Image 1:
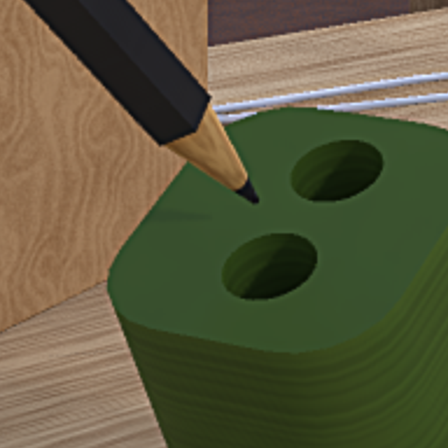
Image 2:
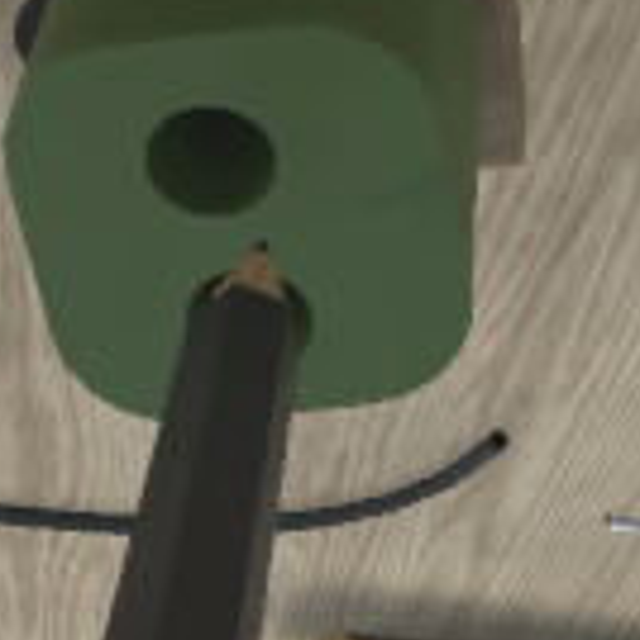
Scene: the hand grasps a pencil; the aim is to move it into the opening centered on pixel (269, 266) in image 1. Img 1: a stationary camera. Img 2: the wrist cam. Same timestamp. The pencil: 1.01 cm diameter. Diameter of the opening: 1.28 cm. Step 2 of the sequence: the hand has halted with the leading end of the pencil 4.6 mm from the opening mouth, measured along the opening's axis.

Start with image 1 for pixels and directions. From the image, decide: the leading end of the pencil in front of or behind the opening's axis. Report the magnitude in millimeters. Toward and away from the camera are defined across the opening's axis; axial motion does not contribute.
behind, 7.8 mm
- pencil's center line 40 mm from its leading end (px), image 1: (98, 26)
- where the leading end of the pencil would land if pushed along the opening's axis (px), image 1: (264, 227)
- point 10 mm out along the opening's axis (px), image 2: (195, 233)
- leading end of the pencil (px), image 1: (256, 201)
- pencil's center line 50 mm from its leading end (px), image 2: (210, 505)
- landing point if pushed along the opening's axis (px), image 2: (267, 212)

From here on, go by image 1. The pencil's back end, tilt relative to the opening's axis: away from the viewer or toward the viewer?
toward

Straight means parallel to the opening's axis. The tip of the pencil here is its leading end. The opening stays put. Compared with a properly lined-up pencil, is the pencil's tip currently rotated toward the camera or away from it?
The tip is rotated 11° away from the camera.
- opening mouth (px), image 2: (210, 162)
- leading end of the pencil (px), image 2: (262, 245)
